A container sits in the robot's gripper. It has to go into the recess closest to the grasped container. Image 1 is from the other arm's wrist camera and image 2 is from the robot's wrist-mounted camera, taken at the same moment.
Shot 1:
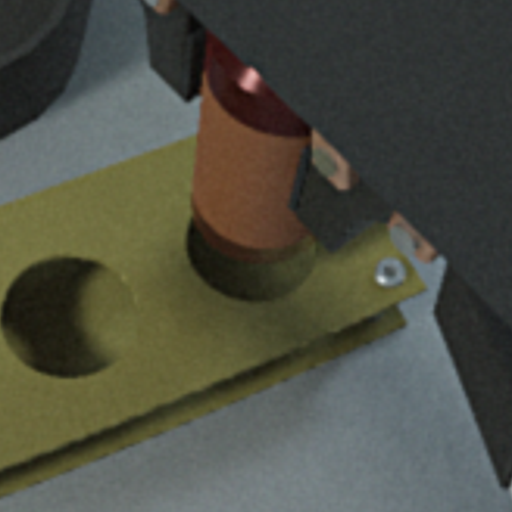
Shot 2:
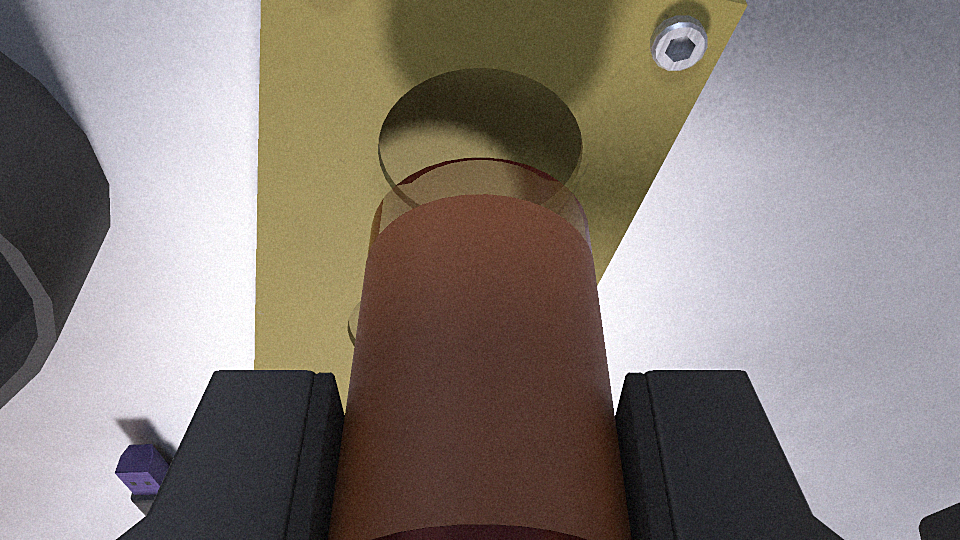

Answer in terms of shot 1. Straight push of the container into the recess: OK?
Yes. It's lined up and straight, so slide it straight in.
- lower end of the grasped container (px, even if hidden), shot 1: (257, 209)
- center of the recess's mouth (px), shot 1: (252, 242)
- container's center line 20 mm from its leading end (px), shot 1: (270, 147)
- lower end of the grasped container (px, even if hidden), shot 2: (480, 229)
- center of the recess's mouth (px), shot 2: (480, 156)
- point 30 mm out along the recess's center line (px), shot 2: (480, 351)
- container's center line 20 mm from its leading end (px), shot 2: (480, 375)
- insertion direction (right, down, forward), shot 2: [0.00, -0.74, 0.67]
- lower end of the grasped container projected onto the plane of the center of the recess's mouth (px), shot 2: (480, 159)
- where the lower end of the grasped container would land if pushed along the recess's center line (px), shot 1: (250, 243)
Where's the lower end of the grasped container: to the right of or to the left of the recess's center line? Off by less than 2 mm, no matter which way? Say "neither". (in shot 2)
neither
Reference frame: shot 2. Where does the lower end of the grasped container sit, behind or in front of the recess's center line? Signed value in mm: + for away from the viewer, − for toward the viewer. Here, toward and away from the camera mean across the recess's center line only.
0.4
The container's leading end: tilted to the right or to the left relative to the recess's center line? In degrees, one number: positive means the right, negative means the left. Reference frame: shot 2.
0
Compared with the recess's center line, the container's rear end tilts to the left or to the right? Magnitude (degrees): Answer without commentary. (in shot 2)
0°
